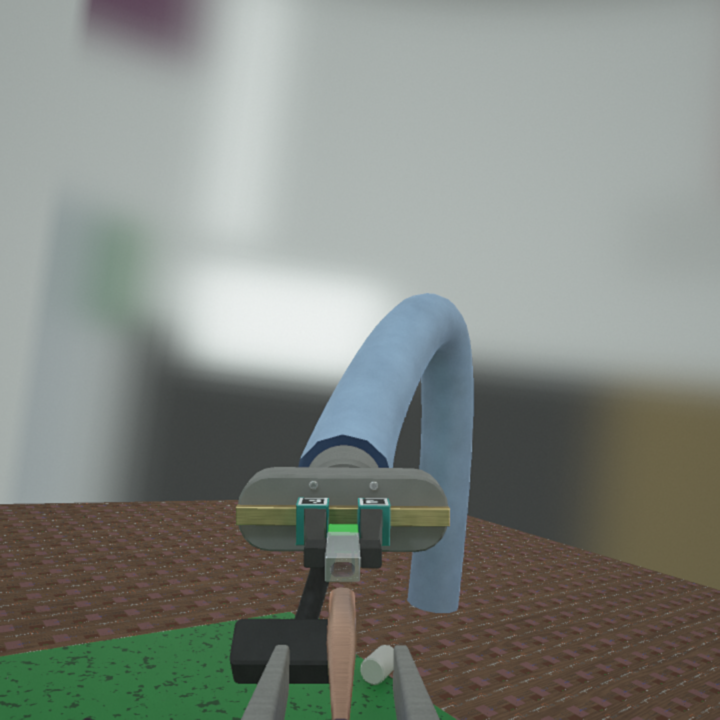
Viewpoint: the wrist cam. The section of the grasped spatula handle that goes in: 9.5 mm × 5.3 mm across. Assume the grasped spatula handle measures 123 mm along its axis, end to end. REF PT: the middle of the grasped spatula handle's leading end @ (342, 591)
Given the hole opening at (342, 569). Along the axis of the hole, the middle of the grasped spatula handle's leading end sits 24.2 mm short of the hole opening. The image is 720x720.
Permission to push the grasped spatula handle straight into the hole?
Yes. It's lined up and straight, so slide it straight in.
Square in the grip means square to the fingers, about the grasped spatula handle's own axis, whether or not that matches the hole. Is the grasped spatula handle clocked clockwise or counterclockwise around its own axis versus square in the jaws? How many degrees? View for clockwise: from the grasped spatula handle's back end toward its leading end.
0.0 degrees
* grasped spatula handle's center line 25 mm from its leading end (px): (341, 620)
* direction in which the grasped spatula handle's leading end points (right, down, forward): [-0.02, -0.02, 1.00]
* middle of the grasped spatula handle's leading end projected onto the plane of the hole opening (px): (342, 569)
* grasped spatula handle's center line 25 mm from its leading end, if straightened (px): (341, 620)
